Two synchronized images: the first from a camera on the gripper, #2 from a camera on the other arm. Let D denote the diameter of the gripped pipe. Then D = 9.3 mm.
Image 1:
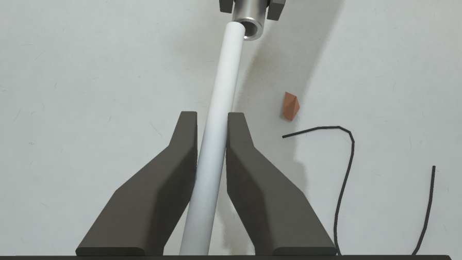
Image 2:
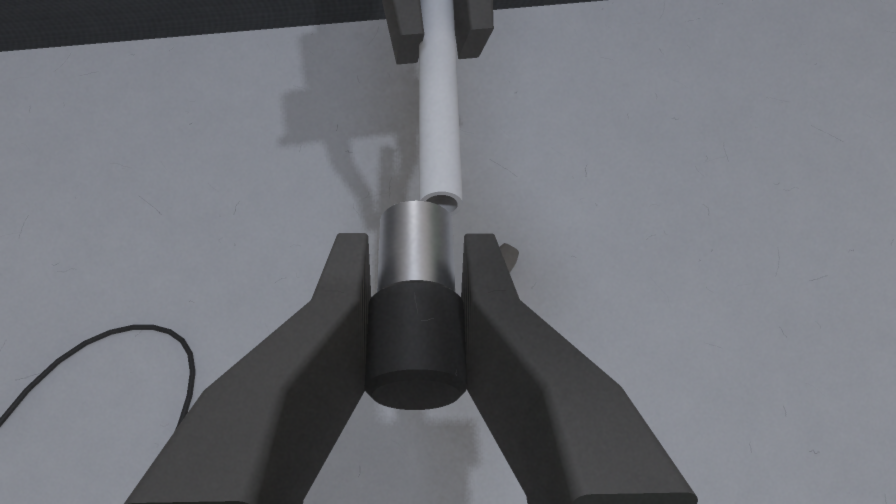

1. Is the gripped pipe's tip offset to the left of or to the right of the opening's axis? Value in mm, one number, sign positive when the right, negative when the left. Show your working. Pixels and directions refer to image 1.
Tip at (235, 29), opening at (246, 30)
Gap along the axis ≈ 2.7 mm
Pushed straight in, it lands at (236, 24)
Its miss has a component of 11.4 px to the left
Scale that way ≈ 2.17 px/mm
Offset = 11.4 / 2.17 = 5.3 mm
Answer: -5.3
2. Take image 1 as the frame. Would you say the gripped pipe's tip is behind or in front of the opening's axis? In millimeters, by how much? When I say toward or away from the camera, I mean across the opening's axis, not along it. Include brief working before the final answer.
Image 1: tip at (235, 29), opening at (246, 30)
Image 2: tip at (441, 205), opening at (416, 221)
Let g be the gap along the axis, d the offset away from image 1's camera, and s the offset to the right in image 1
s ≈ -5.3 mm
In image 1 it looks 0.4 mm out along the axis: 0.74 g + 0.68 d + 0.02 s = 0.4
In image 2 it looks 3.5 mm out along the axis: 0.81 g - 0.58 d - 0.02 s = 3.5
Solving: g = 2.7 mm, d = -2.1 mm
Answer: 2.1 mm in front
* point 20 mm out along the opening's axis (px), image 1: (241, 65)
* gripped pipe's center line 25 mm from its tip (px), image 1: (226, 74)
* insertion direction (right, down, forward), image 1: [0.14, -0.90, 0.42]
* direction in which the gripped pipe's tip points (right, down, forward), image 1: [0.15, -0.89, 0.43]
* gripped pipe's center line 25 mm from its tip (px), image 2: (439, 118)
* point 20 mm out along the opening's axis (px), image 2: (416, 150)
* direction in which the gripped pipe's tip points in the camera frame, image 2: [0.02, 0.85, -0.53]
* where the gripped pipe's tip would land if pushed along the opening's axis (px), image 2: (441, 215)
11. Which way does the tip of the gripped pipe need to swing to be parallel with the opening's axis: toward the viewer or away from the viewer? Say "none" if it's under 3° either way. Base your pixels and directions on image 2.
none
